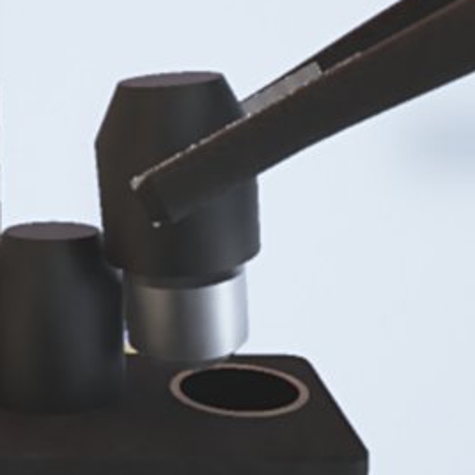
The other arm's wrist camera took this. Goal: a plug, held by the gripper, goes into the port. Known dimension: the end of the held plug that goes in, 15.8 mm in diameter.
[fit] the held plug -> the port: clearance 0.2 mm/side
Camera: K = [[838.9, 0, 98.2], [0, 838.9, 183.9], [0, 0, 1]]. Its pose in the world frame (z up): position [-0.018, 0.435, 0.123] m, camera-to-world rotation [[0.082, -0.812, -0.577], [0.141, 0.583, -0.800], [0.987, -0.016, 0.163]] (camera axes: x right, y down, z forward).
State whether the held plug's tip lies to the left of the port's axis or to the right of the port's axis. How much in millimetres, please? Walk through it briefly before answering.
Leading end at (188, 351), port at (238, 388)
Gap along the axis ≈ 6.5 mm
Pushed straight in, it lands at (187, 398)
Its miss has a component of 50.5 px to the left
Scale that way ≈ 7.56 px/mm
Offset = 50.5 / 7.56 = 6.7 mm
Answer: Left, 6.7 mm
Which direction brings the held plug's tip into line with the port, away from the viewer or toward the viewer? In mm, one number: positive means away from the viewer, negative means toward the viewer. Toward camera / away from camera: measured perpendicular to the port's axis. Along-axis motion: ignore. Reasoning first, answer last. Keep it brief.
Leading end at (188, 351), port at (238, 388)
Gap along the axis ≈ 6.5 mm
Pushed straight in, it lands at (187, 398)
Its miss has a component of 12.9 px toward the viewer
Scale that way ≈ 2.84 px/mm
Offset = 12.9 / 2.84 = 4.5 mm
Answer: +4.5
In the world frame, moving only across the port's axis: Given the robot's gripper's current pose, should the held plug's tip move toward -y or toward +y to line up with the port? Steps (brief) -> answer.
Move to the right ≈ 6.7 mm, along [0.14, 0.27, 0.95]
Move away from the viewer ≈ 4.5 mm, along [-0.44, -0.84, 0.30]
y: 6.7 × 0.27 + 4.5 × -0.84 = -2.0 mm
Answer: -y
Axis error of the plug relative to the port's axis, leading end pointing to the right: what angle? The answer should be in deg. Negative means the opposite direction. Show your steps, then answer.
Leading end at (188, 351)
30 mm back along its center line: (173, 124)
If it were straight, that would be at (193, 120)
The difference has a component of 18.4 px to the left
At about 8.11 px/mm, that's 18.4 / 8.11 = 2.3 mm
Its tail end leans asin(2.3 / 30) = 4° that way, so its leading end points to the right
Answer: +4
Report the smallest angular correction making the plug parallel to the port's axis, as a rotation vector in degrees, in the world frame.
[-3, -5, -5]
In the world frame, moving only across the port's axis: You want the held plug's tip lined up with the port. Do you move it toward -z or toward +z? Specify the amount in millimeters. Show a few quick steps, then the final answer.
Move to the right ≈ 6.7 mm, along [0.14, 0.27, 0.95]
Move away from the viewer ≈ 4.5 mm, along [-0.44, -0.84, 0.30]
z: 6.7 × 0.95 + 4.5 × 0.3 = 7.7 mm
Answer: +z, 7.7 mm
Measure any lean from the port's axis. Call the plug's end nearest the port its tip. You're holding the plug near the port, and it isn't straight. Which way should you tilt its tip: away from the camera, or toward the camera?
toward
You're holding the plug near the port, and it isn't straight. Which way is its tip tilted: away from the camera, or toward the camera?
away
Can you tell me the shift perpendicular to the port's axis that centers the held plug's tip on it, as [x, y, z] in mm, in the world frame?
[-1.0, -2.0, 7.7]
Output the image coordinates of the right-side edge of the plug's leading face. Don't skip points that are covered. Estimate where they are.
(231, 350)
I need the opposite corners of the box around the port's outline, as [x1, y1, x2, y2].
[178, 367, 299, 412]
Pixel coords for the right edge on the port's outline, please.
(299, 391)
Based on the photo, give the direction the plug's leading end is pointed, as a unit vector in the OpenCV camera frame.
[0.09, 0.97, 0.24]
